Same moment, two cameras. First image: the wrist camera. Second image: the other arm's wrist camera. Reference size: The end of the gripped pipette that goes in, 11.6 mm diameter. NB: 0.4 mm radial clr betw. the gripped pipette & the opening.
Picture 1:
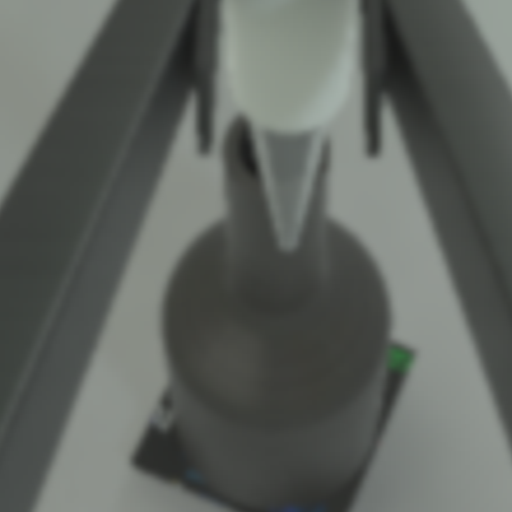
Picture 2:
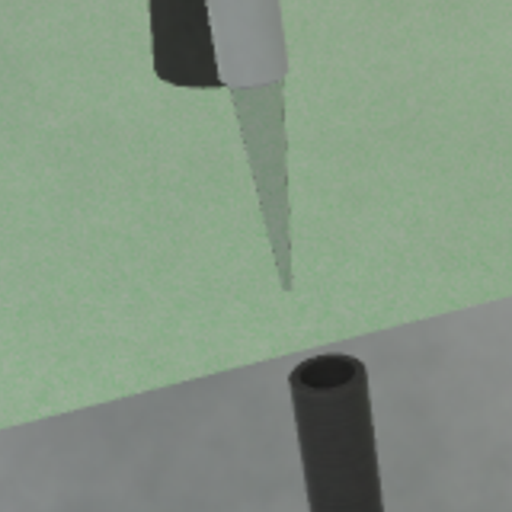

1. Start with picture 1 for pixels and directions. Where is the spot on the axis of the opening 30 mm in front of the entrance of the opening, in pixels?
[275, 55]
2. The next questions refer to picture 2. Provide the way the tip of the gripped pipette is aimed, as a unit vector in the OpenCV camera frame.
[0.11, 0.83, 0.54]
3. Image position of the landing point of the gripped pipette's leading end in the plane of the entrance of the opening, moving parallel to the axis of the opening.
[294, 332]
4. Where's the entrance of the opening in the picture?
[327, 373]
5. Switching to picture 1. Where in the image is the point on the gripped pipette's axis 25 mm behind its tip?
[288, 169]
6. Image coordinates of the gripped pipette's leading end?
[287, 243]
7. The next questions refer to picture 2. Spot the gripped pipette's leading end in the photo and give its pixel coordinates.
[287, 289]
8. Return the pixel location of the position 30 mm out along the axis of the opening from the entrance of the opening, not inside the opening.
[310, 251]
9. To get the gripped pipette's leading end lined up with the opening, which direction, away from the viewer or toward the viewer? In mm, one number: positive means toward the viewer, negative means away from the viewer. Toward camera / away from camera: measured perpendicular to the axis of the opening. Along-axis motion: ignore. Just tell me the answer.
20
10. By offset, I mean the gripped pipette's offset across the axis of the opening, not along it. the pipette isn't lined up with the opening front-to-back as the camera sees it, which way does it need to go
forward, toward the camera
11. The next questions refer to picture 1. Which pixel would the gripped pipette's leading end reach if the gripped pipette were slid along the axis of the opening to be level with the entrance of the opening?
[287, 272]
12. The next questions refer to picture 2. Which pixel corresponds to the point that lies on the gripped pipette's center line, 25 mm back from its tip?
[272, 187]
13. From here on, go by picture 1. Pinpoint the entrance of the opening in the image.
[276, 147]
